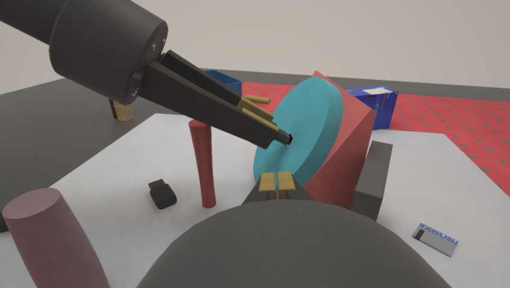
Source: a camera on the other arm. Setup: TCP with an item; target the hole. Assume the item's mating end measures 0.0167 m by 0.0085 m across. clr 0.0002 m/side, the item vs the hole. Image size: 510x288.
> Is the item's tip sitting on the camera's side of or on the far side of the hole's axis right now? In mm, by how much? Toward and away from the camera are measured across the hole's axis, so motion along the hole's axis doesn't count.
Can't tell exactly from this view: probably between 5.0 mm to the camera's side and 6.0 mm to the far side. I'd look again from closer, or from another side.
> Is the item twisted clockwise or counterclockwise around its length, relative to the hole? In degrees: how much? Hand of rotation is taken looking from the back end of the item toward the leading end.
Can't tell exactly from this view: somewhere between 8° clockwise and 22° counterclockwise. I'd look again from closer, or from another side.
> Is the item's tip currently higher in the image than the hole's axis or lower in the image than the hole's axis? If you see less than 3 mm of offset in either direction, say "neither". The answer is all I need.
neither
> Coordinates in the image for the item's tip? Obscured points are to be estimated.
[286, 138]
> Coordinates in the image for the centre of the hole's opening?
[289, 139]
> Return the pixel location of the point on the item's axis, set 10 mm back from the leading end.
[278, 134]
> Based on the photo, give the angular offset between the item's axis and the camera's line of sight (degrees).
63
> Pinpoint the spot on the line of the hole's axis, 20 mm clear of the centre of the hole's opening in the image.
[273, 130]
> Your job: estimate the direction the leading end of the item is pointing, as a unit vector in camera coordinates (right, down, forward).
[0.84, 0.40, 0.37]
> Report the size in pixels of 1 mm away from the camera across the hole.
0.4
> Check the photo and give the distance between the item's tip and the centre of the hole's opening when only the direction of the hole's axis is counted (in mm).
3.5
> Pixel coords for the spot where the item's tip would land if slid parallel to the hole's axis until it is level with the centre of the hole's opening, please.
[289, 139]
